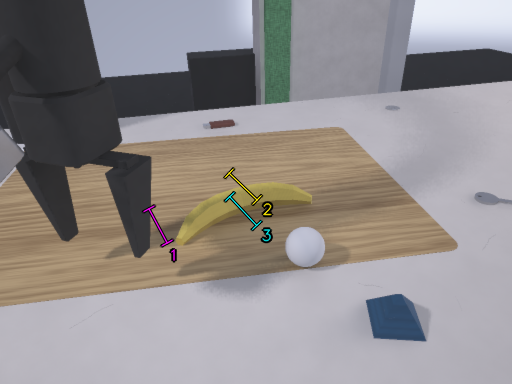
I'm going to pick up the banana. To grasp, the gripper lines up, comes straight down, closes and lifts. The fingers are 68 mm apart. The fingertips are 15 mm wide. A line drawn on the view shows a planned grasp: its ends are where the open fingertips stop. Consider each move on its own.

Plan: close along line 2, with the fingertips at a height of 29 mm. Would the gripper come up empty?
Yes.

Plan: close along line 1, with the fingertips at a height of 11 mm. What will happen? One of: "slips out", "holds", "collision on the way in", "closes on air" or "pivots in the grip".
closes on air
